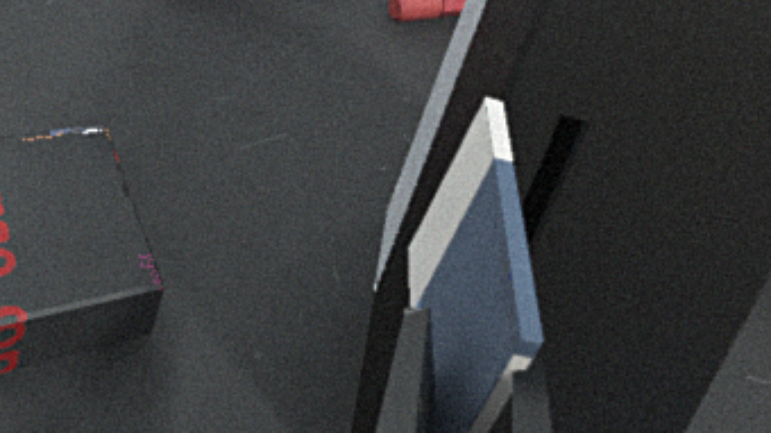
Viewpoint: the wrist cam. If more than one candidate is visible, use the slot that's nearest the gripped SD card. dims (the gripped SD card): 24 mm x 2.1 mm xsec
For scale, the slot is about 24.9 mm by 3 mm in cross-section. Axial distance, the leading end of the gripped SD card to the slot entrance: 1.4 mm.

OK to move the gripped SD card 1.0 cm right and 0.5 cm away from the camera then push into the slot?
Not yet. Swing the gripped SD card's back end 7° left and 4° toward the camera, pivoting on its leading end. Roll it 4° counterclockwise, as seen from its back end. Then make that move, and slide it straight in.
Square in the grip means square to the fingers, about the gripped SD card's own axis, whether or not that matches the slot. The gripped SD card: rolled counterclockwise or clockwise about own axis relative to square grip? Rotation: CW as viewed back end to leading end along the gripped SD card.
clockwise
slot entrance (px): [537, 202]
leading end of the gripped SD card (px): [453, 176]
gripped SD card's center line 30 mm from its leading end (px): [475, 412]
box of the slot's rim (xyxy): [493, 118, 584, 281]
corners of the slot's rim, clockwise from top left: [560, 118], [584, 125], [515, 281], [493, 275]
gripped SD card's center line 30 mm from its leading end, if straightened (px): [436, 398]
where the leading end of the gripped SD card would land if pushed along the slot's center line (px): [454, 168]
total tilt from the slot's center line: 8°
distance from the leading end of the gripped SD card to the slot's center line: 1.1 cm
